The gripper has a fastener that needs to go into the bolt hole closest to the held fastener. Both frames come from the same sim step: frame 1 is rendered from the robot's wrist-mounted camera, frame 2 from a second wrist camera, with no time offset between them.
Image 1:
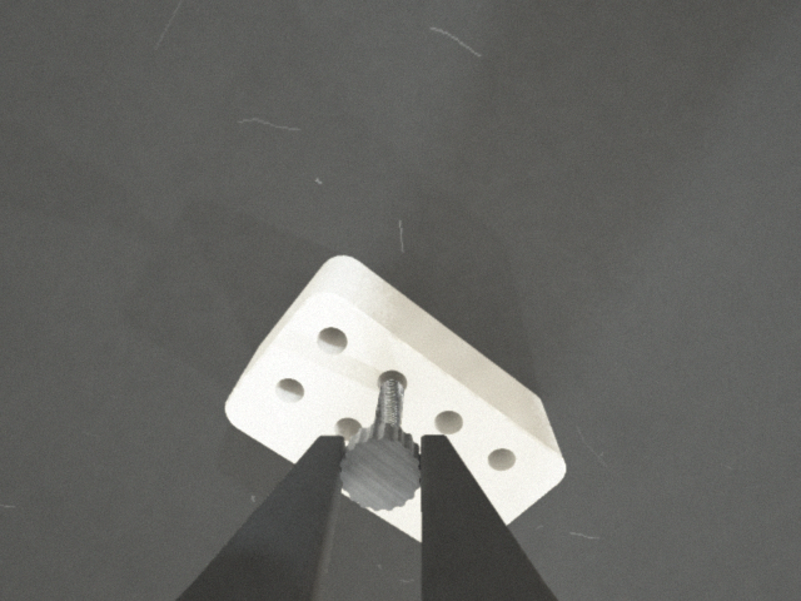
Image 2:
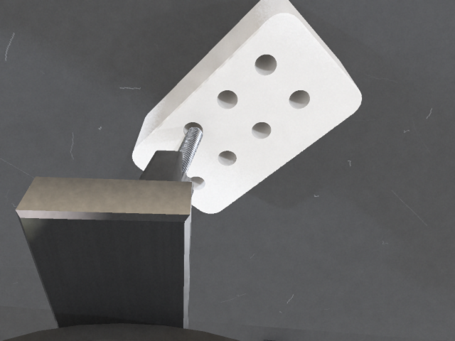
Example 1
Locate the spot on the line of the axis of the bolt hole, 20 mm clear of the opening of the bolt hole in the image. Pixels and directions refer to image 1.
(387, 435)
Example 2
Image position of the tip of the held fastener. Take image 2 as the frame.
(195, 133)
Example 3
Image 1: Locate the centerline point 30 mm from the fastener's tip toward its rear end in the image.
(383, 456)
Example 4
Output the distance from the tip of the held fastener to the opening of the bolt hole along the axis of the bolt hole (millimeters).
2 mm
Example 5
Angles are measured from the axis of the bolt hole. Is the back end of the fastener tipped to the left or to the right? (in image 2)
left
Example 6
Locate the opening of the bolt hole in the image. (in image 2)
(193, 130)
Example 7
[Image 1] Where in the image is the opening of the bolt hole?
(392, 383)
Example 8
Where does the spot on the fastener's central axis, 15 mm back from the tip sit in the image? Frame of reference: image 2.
(184, 155)
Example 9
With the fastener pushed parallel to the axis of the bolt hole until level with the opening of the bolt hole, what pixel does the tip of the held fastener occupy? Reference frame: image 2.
(195, 130)
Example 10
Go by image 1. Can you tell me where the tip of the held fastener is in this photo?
(392, 390)
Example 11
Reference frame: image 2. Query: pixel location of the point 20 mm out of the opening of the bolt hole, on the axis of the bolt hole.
(188, 162)
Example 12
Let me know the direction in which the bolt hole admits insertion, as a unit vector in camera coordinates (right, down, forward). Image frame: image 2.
[0.00, -0.59, 0.81]
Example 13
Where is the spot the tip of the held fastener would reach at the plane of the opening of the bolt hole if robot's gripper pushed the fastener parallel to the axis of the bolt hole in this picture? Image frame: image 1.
(392, 386)
